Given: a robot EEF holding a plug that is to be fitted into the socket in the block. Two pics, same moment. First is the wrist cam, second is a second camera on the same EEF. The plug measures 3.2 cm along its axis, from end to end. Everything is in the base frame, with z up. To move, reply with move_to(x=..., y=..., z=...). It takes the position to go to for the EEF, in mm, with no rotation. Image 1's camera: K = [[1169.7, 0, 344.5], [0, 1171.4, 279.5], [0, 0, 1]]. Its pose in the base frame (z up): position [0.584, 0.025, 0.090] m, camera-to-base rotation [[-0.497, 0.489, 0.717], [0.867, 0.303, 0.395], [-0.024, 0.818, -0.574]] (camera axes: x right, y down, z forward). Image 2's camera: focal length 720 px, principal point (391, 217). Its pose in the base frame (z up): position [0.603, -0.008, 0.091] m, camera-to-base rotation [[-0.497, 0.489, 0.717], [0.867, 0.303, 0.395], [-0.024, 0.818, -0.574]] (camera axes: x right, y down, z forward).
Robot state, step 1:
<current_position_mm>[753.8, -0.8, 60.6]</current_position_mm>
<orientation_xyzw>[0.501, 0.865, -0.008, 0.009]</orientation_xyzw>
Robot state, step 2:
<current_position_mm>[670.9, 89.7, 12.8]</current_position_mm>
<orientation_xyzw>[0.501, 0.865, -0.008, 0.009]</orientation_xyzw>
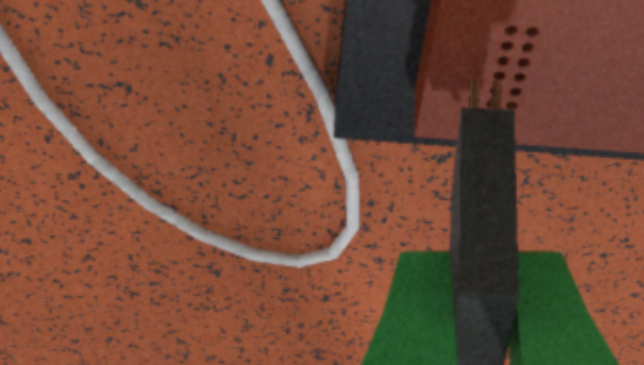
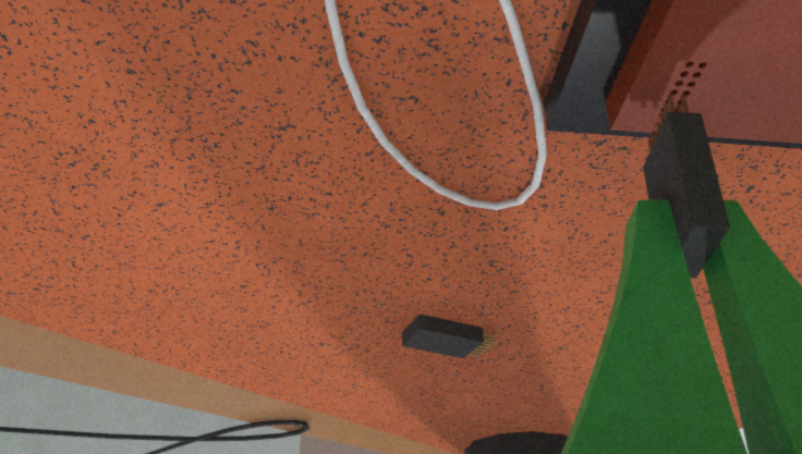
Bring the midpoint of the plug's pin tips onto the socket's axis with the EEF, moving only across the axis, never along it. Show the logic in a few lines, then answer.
Now at [670.9, 89.7, 12.8]
Move by [-4.0, 2.1, 0.0]
x: 670.9 - 4.0 = 666.9
y: 89.7 + 2.1 = 91.8
z: 12.8 + 0.0 = 12.8
Final answer: move_to(x=666.9, y=91.8, z=12.8)
